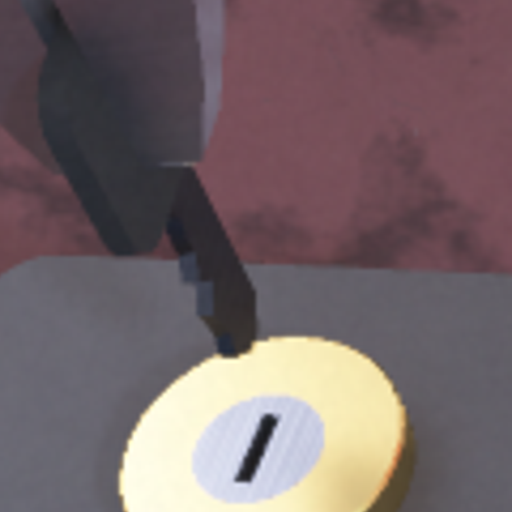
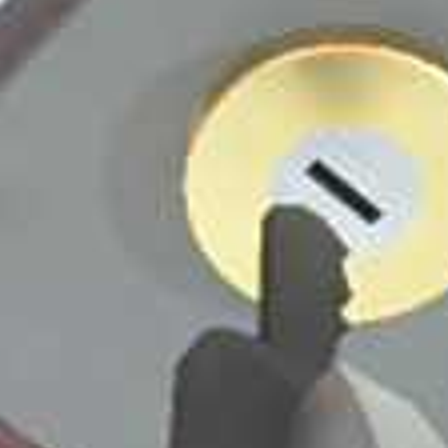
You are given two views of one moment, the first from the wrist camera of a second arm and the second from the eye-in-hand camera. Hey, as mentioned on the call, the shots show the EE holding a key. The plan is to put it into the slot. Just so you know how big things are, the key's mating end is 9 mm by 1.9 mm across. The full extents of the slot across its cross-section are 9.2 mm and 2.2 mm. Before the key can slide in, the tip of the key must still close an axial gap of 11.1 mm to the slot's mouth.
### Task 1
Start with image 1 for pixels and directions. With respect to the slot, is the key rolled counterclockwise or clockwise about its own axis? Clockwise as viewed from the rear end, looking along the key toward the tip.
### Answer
Counterclockwise

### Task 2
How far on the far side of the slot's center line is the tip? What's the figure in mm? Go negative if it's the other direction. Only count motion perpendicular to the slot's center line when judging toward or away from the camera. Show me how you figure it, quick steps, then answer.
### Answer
Image 1: tip at (246, 342), slot at (257, 448)
Image 2: tip at (306, 217), slot at (344, 192)
Let g be the gap along the axis, d the offset away from image 1's camera, and s the offset to the right in image 1
s ≈ 3.8 mm
In image 1 it looks 10.5 mm out along the axis: 0.69 g + 0.73 d - 0.01 s = 10.5
In image 2 it looks -3.6 mm across the axis (right is positive): -1.0 d + 0.1 s = -3.6
Solving: g = 11.1 mm, d = 4.0 mm
Final answer: +4.0

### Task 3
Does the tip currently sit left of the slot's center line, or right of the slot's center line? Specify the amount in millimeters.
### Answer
Right, 3.8 mm

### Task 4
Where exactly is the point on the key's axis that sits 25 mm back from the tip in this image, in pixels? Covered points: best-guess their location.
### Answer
(162, 180)

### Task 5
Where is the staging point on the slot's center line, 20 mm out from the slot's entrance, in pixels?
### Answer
(197, 327)

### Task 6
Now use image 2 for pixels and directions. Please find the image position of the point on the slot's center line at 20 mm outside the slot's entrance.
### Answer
(348, 310)

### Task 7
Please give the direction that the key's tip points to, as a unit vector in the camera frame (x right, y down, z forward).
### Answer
[-0.01, -0.55, 0.83]

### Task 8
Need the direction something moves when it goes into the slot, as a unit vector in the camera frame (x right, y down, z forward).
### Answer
[0.00, -0.53, 0.85]

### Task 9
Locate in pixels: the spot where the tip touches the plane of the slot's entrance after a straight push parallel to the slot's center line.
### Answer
(306, 156)

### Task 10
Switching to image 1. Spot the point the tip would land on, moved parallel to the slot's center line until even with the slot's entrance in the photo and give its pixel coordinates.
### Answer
(278, 408)
